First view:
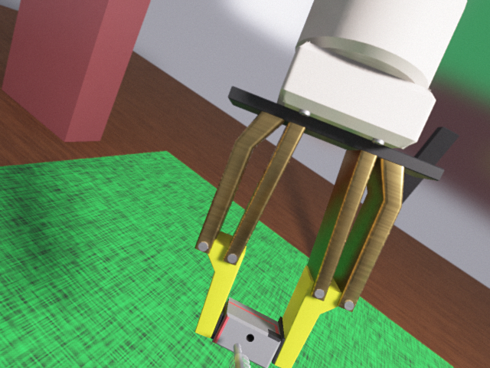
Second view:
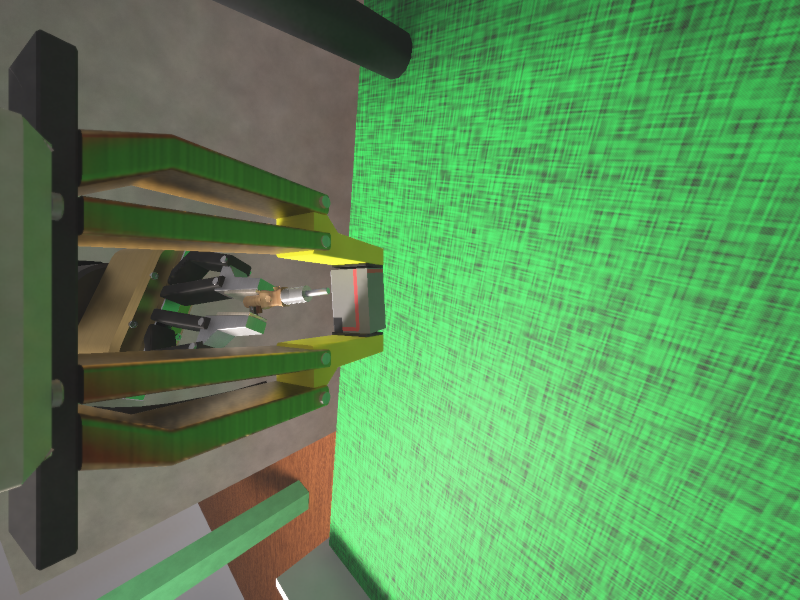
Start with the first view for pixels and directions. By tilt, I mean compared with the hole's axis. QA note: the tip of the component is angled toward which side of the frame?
Left

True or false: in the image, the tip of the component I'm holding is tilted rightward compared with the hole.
False

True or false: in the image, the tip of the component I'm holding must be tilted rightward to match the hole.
True

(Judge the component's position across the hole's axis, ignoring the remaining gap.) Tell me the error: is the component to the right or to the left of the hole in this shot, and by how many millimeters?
To the left, 6.3 millimeters
